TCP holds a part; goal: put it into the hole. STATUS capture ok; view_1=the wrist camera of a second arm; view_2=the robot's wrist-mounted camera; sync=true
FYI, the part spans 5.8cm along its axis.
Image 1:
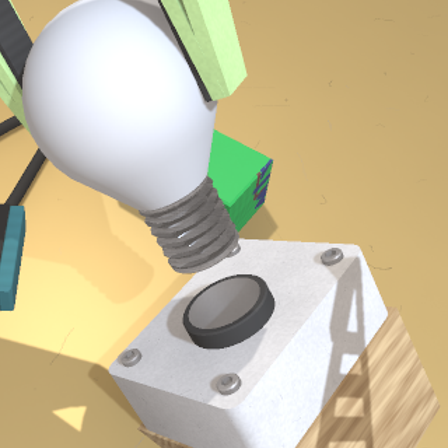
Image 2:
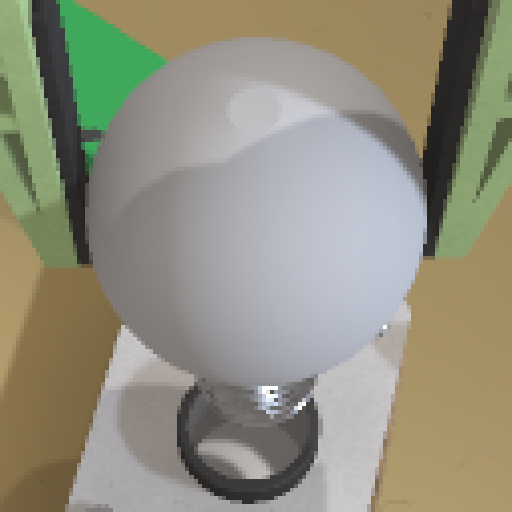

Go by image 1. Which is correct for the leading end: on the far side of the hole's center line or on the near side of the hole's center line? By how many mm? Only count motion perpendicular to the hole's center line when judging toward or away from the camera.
far side, 0.4 mm
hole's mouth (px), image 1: [223, 302]
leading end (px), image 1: [205, 251]
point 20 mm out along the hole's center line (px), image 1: [185, 231]
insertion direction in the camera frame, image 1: [0.46, 0.79, 0.40]
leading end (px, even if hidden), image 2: [257, 373]
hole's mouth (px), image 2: [248, 424]
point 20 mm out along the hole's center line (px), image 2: [248, 361]
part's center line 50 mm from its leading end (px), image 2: [254, 158]
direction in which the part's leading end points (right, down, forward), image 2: [0.04, 0.40, 0.92]
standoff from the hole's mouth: 13.3 mm
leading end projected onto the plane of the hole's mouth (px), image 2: [256, 414]
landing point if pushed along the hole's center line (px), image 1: [230, 297]

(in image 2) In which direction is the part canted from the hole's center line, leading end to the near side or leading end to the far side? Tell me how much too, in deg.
near side, 0.6°

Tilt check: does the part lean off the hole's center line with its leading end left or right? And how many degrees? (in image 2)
right, 0.8°
